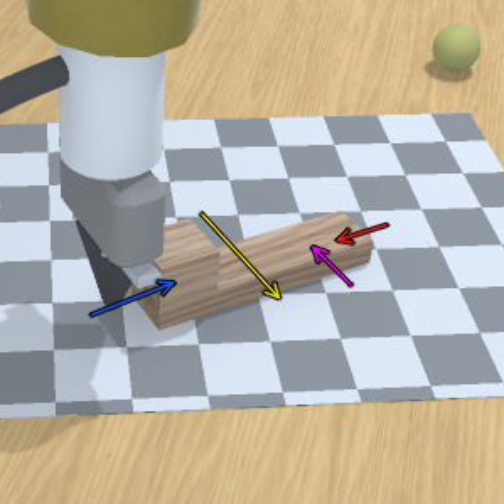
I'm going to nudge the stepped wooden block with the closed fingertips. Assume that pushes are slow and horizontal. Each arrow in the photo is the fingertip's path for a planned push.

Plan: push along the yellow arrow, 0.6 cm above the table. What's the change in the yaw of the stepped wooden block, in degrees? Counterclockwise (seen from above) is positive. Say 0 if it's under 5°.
-43
